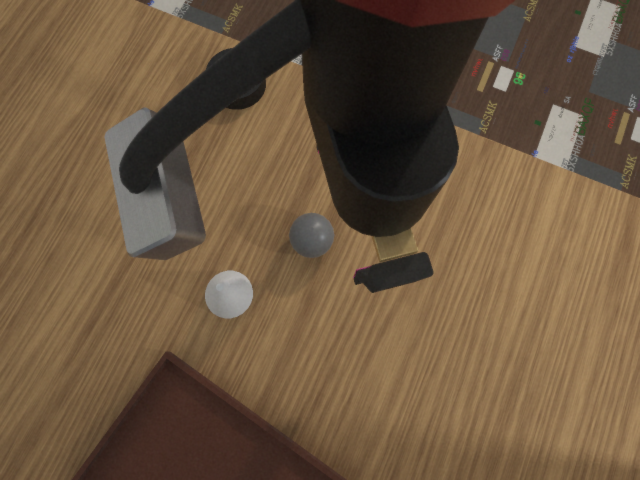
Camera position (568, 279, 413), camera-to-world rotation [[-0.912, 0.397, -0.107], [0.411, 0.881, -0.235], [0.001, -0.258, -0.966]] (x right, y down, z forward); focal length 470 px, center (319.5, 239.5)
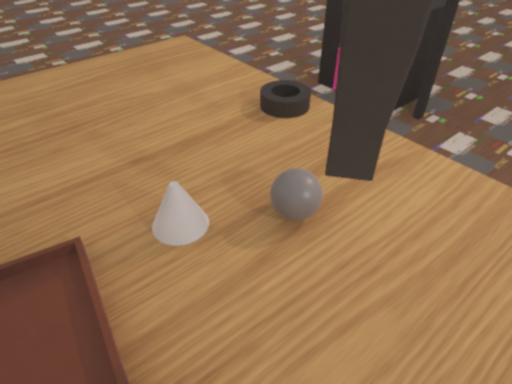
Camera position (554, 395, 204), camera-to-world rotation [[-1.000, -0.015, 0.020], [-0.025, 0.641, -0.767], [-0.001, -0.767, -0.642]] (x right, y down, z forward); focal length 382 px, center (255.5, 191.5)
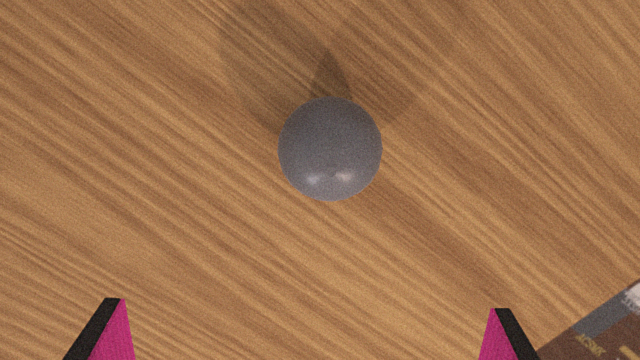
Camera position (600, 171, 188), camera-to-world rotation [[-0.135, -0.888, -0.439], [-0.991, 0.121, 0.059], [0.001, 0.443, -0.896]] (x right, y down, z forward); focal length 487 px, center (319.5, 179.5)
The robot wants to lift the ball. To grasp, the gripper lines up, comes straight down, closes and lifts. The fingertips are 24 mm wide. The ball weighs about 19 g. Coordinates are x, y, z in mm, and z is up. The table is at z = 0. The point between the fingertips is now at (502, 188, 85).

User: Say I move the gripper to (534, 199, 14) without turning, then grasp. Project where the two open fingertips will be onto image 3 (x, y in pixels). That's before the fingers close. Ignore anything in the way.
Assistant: (142, 135) and (399, 143)

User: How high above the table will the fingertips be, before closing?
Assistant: 14 mm

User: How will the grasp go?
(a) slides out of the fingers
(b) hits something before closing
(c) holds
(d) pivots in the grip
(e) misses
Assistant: c

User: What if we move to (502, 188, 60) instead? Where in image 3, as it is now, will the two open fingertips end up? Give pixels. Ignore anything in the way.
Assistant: (157, 275) and (459, 283)
